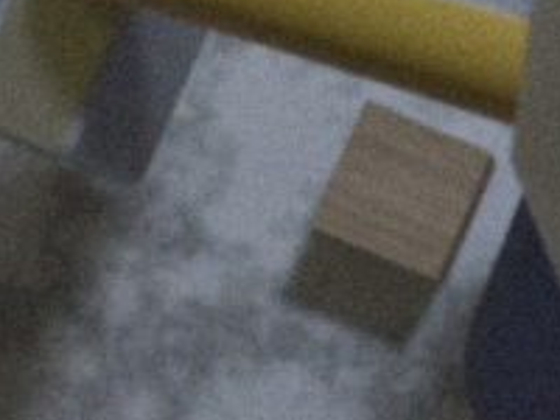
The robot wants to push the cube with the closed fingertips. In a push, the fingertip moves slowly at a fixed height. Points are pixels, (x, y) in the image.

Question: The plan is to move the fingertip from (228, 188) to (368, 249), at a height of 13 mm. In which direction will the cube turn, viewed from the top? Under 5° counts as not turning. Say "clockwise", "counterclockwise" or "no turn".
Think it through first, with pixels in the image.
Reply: In the image, it goes mostly right.
The center of mass is at (406, 194).
The push's line passes below the center of mass.
Pushing right, below the center of mass, turns it counterclockwise.
Answer: counterclockwise
